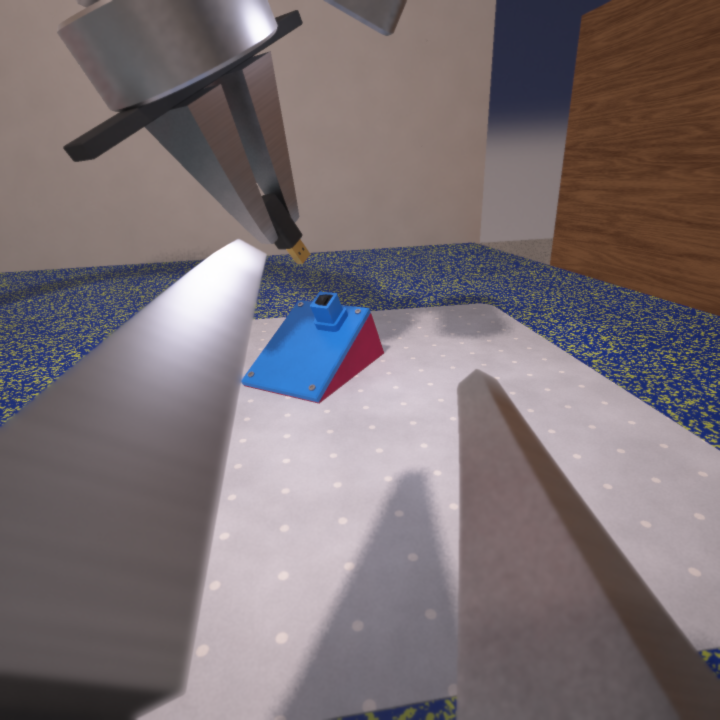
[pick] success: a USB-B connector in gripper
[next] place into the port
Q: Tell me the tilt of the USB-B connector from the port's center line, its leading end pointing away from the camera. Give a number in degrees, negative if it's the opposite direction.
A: -6

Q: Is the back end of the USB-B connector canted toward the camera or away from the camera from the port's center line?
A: Away

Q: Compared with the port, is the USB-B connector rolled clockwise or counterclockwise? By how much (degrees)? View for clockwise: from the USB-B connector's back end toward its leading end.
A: Hard to tell from this view: probably between 31 degrees clockwise and 1 degree clockwise. I'd look again from closer, or from another side.

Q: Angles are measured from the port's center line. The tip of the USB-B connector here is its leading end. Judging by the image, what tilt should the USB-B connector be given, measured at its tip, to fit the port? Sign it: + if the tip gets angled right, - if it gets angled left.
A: -11°
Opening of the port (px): [323, 299]
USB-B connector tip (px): [302, 259]
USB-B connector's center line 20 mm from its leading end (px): [282, 230]
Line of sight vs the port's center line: 54 degrees
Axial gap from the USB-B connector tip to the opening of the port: 31.9 mm
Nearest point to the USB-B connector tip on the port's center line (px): [305, 257]
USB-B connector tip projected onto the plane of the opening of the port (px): [320, 301]
